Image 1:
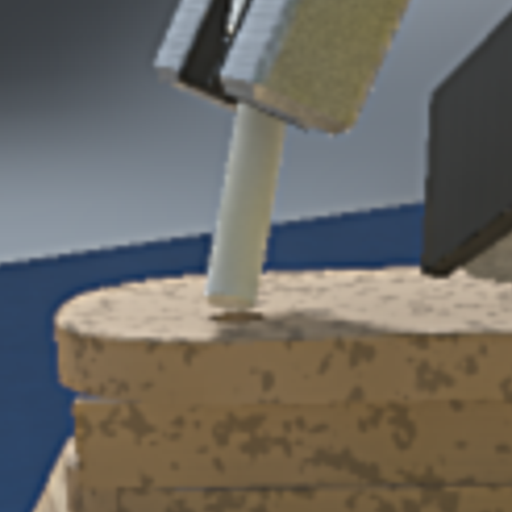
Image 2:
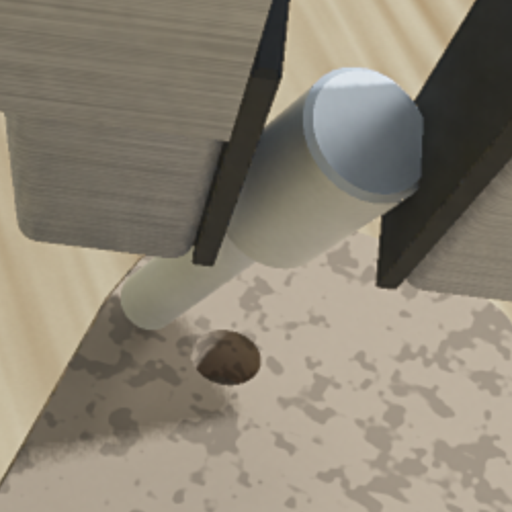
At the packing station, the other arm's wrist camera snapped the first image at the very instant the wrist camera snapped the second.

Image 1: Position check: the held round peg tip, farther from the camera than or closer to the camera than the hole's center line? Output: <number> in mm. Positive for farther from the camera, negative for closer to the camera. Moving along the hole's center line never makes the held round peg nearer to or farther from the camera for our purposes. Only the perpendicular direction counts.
-8

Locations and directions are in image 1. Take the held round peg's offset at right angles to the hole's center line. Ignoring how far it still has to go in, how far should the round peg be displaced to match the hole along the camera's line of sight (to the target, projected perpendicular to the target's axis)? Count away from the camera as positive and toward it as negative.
+8 mm

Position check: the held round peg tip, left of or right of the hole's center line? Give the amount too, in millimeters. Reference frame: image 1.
1 mm left

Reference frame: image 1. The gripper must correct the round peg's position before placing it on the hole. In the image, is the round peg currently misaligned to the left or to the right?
To the left

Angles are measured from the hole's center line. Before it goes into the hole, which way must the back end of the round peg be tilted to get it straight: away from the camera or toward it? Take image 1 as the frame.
The back end must be tilted 24.3° toward the camera.

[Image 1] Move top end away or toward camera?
toward

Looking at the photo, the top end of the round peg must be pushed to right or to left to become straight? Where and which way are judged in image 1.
left

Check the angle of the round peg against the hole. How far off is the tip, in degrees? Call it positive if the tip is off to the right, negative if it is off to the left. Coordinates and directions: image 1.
-12.2°

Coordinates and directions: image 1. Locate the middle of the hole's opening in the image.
(237, 317)

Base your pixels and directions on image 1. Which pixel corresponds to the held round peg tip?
(229, 304)

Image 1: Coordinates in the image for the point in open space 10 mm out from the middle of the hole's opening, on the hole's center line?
(233, 225)

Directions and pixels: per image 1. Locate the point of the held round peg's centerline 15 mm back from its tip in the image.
(252, 169)

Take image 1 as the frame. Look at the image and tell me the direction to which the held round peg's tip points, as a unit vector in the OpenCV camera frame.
[-0.21, 0.94, -0.28]

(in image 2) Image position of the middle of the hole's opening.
(226, 357)

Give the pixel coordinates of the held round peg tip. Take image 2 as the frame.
(147, 301)

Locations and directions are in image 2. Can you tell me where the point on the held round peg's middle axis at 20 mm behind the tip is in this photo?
(246, 226)

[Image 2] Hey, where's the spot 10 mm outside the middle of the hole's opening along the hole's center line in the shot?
(242, 284)

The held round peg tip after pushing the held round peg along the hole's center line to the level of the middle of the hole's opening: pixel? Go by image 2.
(144, 321)

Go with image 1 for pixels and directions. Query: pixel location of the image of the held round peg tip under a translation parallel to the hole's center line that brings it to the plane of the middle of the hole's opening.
(230, 331)
